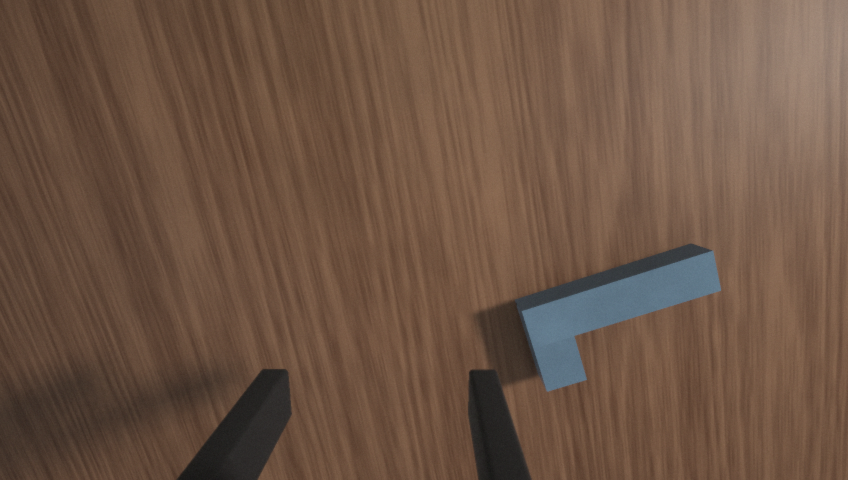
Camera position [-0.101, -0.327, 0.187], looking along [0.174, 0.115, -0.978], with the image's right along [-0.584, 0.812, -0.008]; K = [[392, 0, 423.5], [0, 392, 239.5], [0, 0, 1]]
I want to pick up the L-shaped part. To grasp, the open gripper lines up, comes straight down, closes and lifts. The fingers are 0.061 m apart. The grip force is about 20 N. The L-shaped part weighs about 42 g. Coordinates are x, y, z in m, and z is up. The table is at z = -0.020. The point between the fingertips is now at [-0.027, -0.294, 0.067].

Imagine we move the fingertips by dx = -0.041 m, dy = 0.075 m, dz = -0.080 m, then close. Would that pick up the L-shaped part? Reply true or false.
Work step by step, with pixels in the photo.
Open fingertips: [496, 323] and [608, 323]
Their height above the table: 0.006 m
Way in: a finger hits the L-shaped part at [635, 316].
Answer: false
